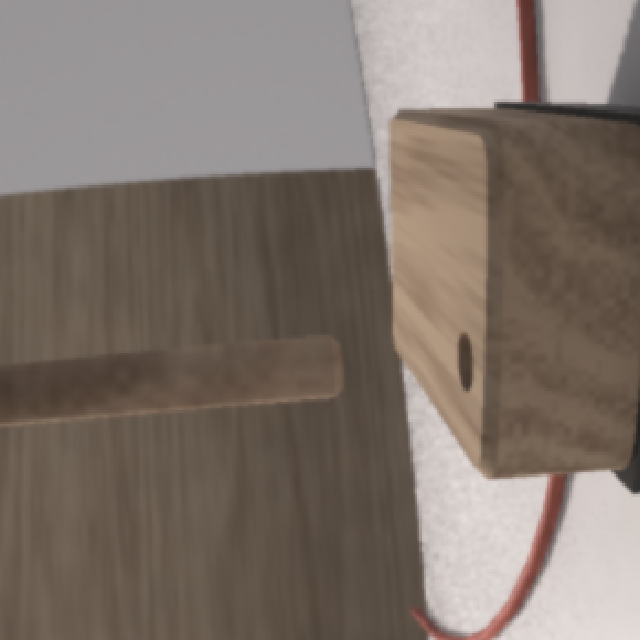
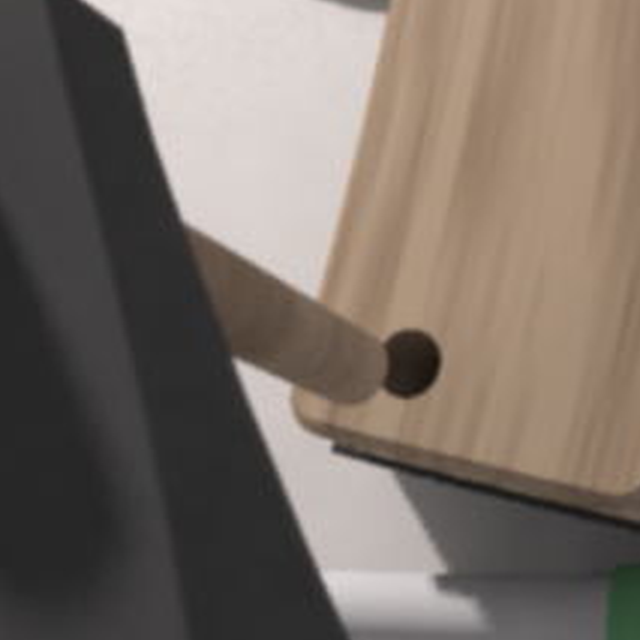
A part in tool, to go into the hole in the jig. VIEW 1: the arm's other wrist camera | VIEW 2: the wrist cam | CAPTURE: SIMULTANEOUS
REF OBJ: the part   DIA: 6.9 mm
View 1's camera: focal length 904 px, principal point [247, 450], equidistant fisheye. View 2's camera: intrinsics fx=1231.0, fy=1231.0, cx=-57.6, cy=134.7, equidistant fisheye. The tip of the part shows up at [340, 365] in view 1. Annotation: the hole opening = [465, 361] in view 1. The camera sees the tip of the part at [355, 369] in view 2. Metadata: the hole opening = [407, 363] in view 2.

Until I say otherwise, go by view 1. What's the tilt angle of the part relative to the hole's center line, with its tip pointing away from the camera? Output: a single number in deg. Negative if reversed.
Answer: -2
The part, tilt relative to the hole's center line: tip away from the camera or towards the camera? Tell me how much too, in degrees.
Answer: 2° towards
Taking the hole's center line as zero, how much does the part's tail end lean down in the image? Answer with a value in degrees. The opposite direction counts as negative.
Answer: +1
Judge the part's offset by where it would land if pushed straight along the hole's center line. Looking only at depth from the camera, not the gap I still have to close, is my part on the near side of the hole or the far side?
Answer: It's on the near side.
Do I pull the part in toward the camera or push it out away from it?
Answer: Push it out away from the camera, 3.3 mm.
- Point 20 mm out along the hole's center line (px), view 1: [296, 371]
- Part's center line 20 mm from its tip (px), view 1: [161, 380]
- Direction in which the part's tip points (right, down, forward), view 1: [1.00, -0.08, -0.02]
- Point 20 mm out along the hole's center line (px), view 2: [330, 323]
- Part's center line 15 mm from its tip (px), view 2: [281, 330]
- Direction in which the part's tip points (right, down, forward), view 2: [0.66, 0.36, 0.66]
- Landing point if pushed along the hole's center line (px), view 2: [412, 395]
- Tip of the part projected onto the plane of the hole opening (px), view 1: [472, 358]
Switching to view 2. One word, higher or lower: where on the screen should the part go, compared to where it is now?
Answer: higher
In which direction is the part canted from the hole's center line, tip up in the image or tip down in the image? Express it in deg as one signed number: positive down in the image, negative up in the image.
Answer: +1
